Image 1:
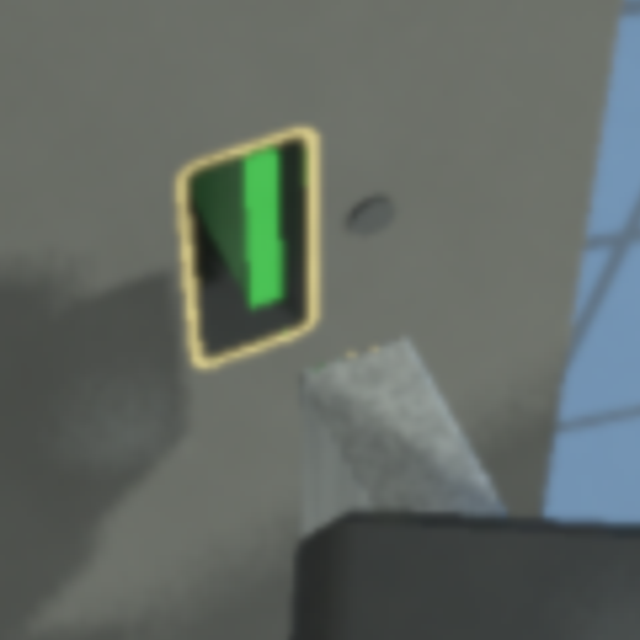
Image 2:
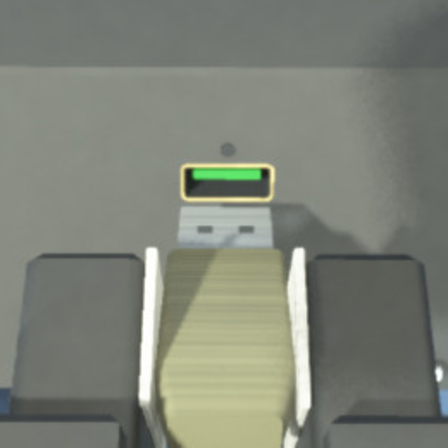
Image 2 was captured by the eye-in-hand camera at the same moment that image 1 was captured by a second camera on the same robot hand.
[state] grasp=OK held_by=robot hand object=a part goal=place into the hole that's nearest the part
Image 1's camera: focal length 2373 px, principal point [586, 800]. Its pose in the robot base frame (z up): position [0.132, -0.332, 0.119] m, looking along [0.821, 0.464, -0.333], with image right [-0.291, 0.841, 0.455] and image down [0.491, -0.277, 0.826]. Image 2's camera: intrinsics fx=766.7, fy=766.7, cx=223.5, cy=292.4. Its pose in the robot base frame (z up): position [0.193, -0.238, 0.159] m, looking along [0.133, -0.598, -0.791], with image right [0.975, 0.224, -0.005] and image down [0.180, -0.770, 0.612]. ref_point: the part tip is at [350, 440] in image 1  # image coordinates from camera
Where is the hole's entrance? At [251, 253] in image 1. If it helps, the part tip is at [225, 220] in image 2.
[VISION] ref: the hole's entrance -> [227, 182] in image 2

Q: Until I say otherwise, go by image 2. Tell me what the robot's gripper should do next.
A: It's lined up and straight, so slide it straight in.

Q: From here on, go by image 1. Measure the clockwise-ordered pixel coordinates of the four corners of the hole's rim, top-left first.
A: [183, 171], [307, 130], [309, 324], [200, 363]

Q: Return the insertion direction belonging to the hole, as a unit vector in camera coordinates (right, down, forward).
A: [-0.45, -0.83, 0.33]

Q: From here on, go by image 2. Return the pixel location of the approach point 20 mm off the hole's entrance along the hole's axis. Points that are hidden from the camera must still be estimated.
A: [226, 262]

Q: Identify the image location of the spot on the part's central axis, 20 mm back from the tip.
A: [225, 314]

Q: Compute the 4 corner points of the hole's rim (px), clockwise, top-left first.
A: [183, 166], [271, 167], [270, 198], [184, 198]

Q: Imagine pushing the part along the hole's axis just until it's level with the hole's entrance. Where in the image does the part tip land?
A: [225, 183]

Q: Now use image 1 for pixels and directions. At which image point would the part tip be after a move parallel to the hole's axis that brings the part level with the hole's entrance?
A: [247, 251]
